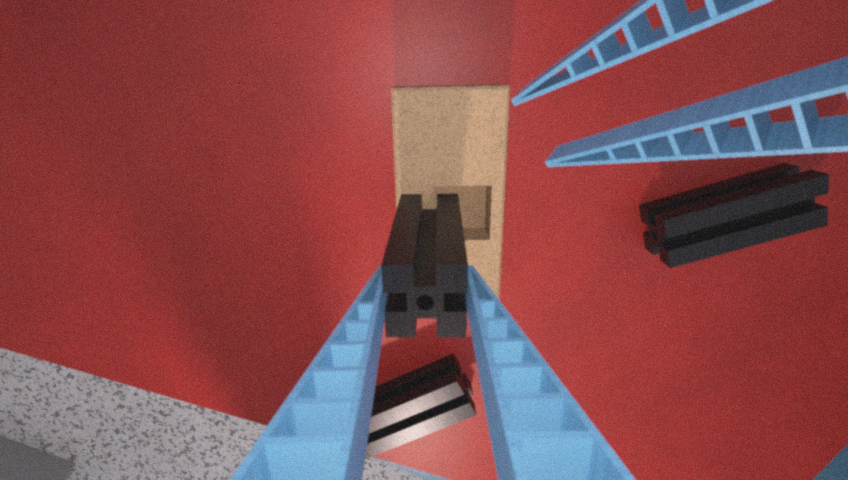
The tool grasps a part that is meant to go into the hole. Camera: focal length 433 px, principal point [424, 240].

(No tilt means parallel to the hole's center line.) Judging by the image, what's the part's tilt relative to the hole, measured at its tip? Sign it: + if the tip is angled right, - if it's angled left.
2°
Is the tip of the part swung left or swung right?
It's swung right.
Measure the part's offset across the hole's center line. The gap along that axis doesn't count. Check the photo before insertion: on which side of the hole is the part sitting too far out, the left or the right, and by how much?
The left, 18 mm
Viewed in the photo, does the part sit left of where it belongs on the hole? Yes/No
Yes
